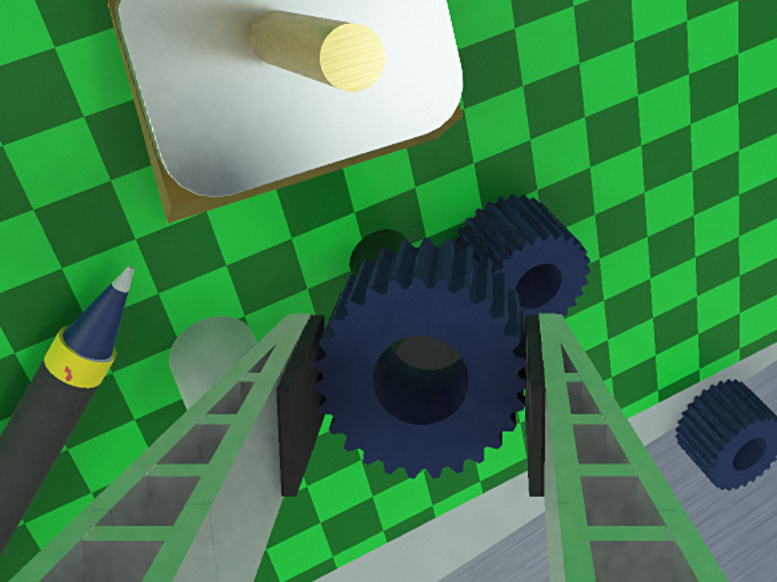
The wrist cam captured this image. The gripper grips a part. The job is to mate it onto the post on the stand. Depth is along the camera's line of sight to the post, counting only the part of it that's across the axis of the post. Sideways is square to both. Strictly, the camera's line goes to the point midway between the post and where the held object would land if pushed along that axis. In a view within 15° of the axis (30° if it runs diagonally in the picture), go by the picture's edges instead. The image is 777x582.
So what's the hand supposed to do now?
Tilt the part's rear end 15° toward the top of the picture and 20° further from the camera, pivoting on its leading end. Move the part 34 mm toward the top of the picture and 32 mm nearer to the camera. Then push it straight on.
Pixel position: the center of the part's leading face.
(429, 329)
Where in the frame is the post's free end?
(353, 57)
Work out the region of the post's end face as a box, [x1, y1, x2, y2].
[320, 23, 385, 91]
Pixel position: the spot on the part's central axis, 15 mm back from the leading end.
(423, 363)
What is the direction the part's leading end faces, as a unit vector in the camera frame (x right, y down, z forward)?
[0.00, -0.23, 0.97]
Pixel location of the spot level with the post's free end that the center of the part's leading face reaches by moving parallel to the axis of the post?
(403, 308)
